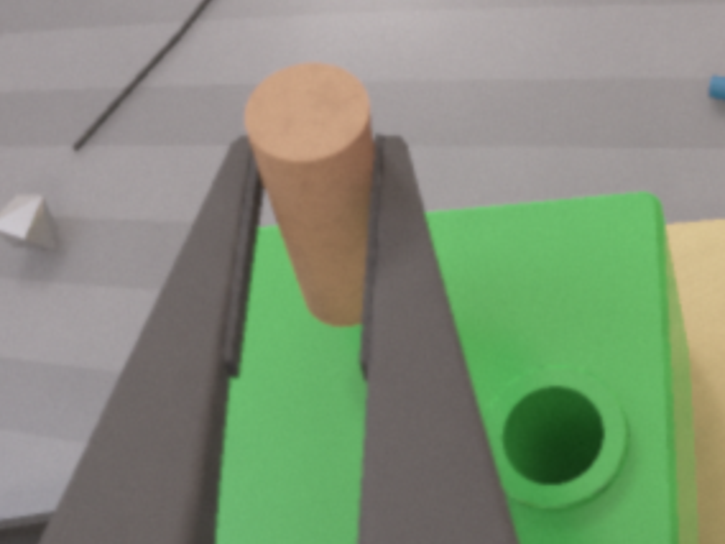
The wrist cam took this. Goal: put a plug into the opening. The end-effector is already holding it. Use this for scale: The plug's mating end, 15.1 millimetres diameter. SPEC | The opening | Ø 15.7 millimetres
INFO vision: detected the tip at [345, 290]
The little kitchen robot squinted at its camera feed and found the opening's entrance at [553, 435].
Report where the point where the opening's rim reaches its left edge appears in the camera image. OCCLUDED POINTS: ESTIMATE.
[502, 438]
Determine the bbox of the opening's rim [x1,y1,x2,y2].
[502, 385, 604, 485]
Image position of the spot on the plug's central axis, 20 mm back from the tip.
[330, 221]
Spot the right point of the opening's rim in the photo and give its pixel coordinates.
[604, 431]
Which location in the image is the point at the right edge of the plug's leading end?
[387, 291]
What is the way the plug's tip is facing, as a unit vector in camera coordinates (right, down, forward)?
[0.00, 0.59, 0.81]
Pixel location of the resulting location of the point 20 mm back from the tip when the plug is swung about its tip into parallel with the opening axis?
[298, 237]
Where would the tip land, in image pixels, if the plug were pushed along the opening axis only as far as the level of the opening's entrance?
[358, 304]
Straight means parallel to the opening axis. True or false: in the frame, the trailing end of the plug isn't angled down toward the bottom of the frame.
True
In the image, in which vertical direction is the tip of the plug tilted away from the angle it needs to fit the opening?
Down
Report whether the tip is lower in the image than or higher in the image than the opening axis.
Higher
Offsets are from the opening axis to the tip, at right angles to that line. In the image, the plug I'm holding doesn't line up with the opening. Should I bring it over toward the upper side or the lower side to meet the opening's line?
lower
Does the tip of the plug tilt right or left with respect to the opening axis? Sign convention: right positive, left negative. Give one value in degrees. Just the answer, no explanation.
-13.1
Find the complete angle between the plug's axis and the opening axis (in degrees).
14.8
